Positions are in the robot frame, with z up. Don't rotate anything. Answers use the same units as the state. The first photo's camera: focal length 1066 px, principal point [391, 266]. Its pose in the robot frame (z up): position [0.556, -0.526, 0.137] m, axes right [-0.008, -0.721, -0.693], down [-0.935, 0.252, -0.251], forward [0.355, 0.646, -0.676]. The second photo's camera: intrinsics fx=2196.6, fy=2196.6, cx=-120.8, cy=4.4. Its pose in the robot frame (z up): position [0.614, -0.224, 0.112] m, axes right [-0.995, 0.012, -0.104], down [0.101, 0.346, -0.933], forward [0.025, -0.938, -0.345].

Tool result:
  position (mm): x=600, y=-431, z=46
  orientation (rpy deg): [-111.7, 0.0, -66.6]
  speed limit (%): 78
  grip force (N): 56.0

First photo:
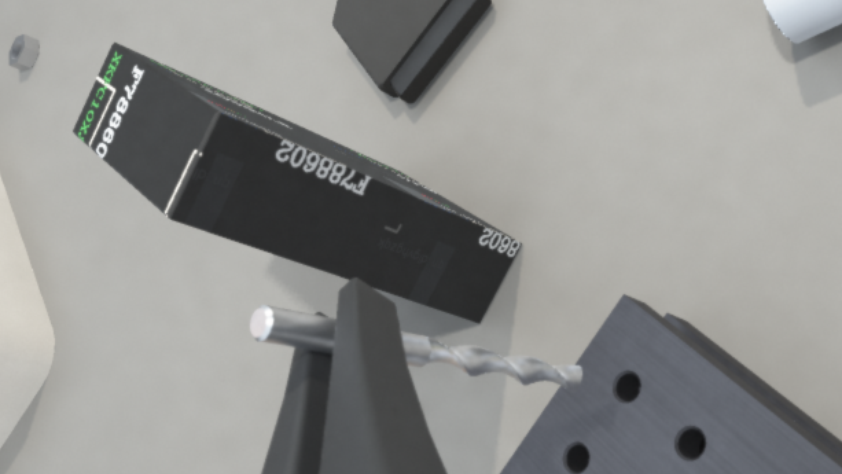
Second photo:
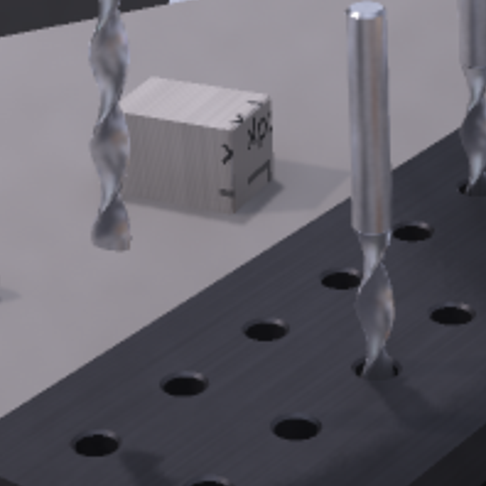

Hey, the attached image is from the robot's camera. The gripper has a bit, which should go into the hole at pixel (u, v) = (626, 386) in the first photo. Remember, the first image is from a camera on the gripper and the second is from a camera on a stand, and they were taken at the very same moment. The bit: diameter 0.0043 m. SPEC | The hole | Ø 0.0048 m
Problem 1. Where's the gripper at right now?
x=600, y=-431, z=46
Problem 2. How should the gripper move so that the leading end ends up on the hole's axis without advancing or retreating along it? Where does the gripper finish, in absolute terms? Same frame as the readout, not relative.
x=604, y=-427, z=46
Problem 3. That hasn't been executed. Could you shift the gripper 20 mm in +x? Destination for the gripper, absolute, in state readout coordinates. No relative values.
x=620, y=-431, z=46
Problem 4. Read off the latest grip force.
56.0 N
